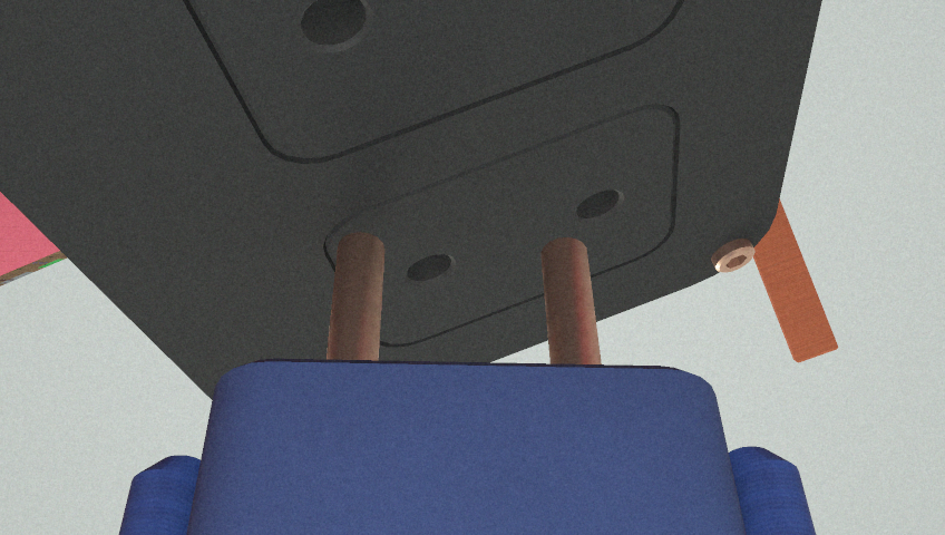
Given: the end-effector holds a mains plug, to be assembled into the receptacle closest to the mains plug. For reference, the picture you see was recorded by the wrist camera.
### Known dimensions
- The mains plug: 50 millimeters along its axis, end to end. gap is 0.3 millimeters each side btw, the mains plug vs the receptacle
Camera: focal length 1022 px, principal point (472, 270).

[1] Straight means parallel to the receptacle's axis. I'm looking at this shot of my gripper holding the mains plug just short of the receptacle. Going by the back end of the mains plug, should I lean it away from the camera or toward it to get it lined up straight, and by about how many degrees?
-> Away from the camera, 16°
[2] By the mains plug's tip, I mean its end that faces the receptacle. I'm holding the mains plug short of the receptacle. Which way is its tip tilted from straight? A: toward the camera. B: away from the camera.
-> B
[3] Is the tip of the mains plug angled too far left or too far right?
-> Too far right
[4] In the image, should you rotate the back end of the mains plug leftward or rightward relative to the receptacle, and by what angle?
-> Rightward, 14°
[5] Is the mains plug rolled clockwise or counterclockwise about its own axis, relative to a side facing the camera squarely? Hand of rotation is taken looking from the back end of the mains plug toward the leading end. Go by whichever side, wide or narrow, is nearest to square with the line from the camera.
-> clockwise
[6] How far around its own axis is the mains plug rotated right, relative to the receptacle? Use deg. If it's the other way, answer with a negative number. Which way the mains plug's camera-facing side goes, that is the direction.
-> 14
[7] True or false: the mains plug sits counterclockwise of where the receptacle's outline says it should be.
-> False.
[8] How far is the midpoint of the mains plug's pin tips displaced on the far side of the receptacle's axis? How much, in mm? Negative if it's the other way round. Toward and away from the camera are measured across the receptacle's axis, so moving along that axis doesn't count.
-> -10.5
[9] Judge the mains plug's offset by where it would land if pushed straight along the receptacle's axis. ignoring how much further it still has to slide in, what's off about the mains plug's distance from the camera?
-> it's too close
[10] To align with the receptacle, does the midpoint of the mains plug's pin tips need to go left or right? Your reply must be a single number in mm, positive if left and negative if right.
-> -5.1
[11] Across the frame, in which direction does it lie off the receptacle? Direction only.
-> left
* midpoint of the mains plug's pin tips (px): (463, 247)
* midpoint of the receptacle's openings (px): (515, 238)
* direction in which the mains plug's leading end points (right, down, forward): [-0.02, -0.73, 0.68]
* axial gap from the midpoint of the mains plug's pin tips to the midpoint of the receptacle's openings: 4.8 mm
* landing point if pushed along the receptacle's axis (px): (447, 207)
